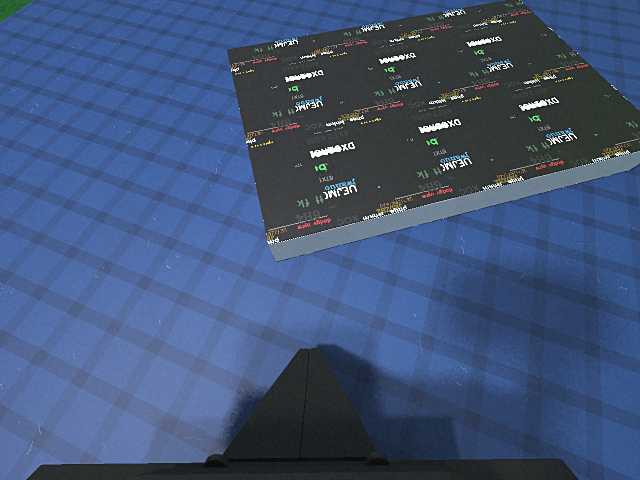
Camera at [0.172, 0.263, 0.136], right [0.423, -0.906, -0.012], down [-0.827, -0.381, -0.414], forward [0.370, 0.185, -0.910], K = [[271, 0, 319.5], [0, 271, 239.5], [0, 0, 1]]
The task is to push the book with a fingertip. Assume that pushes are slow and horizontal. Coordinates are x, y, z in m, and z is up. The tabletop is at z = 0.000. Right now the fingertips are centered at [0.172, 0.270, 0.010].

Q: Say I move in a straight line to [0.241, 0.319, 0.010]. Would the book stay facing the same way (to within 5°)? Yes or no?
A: No

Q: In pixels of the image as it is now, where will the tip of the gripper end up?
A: [284, 192]

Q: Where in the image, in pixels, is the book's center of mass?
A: [417, 107]
